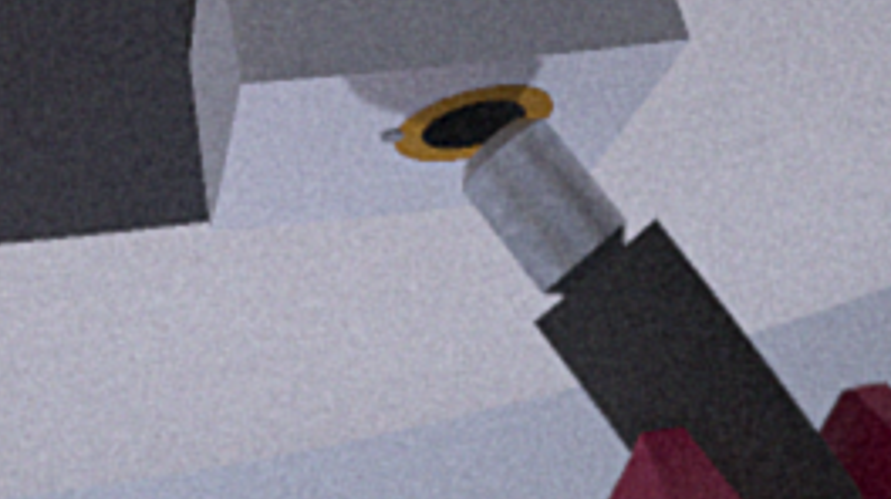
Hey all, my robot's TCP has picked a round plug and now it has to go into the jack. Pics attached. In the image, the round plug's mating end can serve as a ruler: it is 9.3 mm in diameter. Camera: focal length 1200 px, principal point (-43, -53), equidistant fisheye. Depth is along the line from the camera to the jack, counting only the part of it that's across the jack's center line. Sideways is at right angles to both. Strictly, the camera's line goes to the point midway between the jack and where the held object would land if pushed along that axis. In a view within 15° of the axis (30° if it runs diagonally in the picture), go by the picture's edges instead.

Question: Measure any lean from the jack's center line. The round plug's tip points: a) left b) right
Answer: a
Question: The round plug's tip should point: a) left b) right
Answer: b
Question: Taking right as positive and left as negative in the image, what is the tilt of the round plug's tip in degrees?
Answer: -25.5°
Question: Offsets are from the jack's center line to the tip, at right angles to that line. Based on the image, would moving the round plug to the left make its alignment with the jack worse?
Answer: No
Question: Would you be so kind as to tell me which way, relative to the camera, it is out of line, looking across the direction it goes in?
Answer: Toward the camera
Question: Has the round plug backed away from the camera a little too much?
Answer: No
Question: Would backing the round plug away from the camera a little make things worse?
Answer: No
